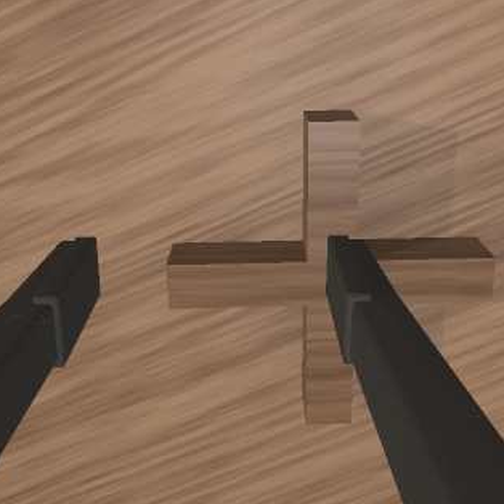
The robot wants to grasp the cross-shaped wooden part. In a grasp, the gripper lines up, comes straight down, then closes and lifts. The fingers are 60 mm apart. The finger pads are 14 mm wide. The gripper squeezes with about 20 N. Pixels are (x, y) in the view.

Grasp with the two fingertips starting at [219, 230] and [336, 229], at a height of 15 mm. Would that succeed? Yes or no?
No
